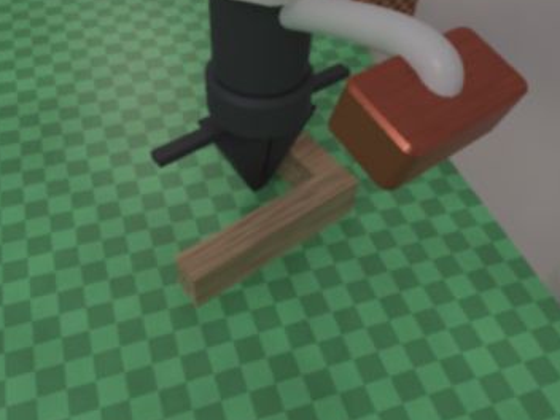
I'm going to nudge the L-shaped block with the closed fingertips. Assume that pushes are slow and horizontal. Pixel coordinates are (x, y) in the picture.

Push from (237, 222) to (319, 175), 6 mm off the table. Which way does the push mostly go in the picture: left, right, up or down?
right

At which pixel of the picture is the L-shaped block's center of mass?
(275, 191)

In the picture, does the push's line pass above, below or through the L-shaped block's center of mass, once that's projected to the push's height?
Through it

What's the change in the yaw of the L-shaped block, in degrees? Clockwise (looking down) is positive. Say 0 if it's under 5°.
0
